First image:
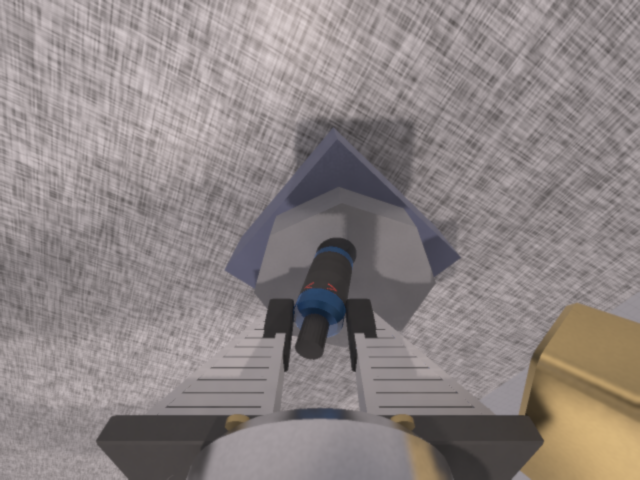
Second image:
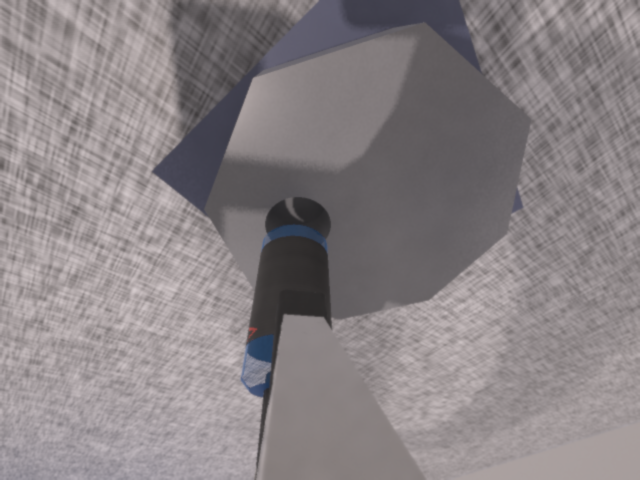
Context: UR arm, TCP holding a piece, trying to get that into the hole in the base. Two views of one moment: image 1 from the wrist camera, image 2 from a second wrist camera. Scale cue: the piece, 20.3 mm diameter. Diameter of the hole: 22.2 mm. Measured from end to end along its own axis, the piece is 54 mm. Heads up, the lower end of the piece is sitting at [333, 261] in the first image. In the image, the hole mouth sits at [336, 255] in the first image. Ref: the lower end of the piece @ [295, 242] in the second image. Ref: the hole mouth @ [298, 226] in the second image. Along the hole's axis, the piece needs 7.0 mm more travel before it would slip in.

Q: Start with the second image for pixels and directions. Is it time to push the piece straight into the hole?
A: No. Swing the piece's rear end 11° to the near side, pivoting on its leading end. Shift the piece 0.9 mm right and 1.6 mm to the near side. Then slide it straight in.
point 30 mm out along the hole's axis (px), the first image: [339, 292]
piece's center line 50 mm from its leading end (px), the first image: [311, 340]
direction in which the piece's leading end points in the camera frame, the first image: [0.20, -0.49, 0.85]
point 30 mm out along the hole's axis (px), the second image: [298, 294]
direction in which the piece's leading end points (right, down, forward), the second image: [-0.02, -0.74, 0.67]
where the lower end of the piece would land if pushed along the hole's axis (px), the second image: [295, 230]
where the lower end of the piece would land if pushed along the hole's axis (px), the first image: [333, 254]
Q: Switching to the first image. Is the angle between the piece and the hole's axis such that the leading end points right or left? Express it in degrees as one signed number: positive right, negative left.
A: +11
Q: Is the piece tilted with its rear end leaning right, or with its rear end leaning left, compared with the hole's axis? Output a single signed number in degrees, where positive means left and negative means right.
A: +11
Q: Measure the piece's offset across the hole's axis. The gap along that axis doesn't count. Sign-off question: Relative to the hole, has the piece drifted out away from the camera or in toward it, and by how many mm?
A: In toward the camera, 0.9 mm
